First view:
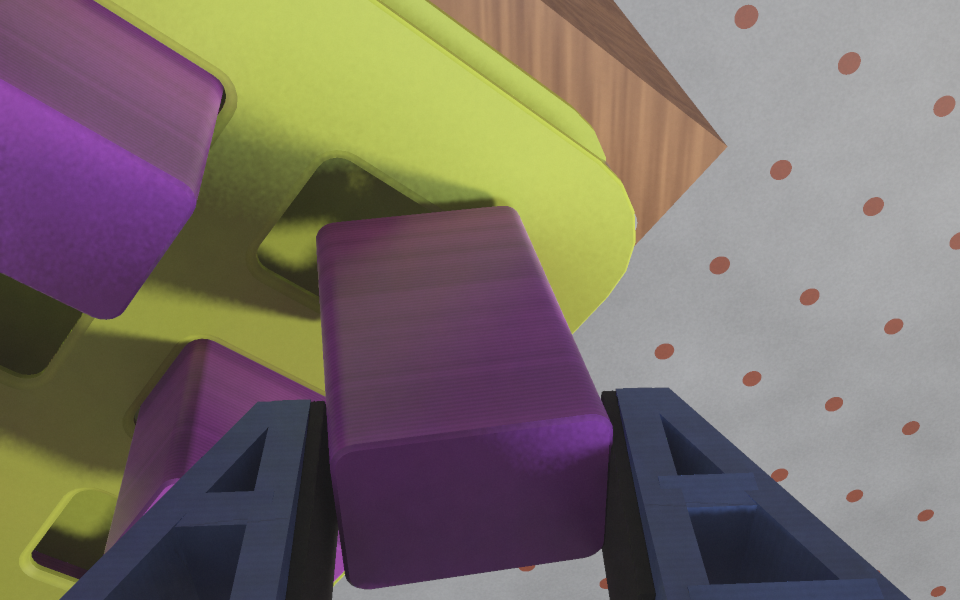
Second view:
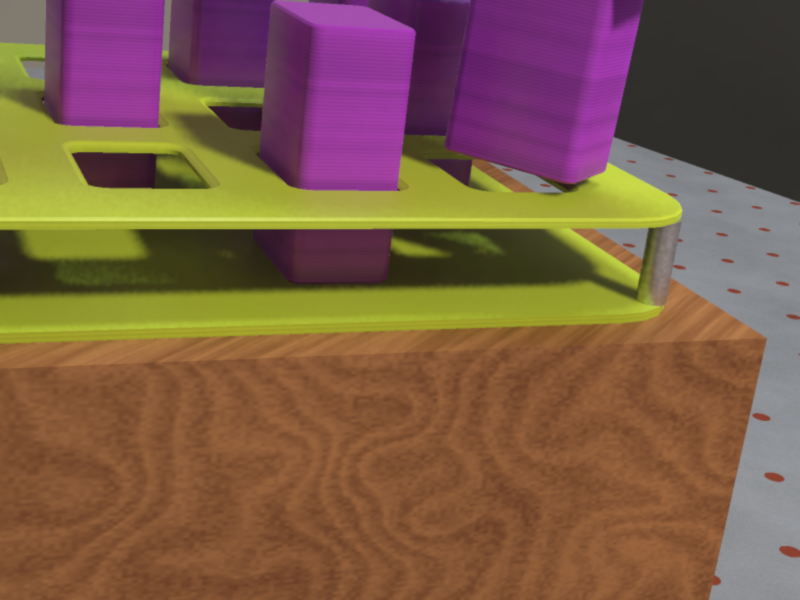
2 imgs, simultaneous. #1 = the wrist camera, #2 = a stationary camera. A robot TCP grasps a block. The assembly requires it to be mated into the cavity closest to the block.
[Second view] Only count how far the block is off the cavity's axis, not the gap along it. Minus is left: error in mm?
4.5 mm
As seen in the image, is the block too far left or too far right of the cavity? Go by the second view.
Too far right
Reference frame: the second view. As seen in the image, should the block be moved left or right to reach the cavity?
Left
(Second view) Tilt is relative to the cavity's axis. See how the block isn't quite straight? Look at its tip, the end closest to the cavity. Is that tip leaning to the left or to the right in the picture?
Left
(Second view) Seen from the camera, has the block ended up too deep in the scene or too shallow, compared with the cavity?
Too shallow
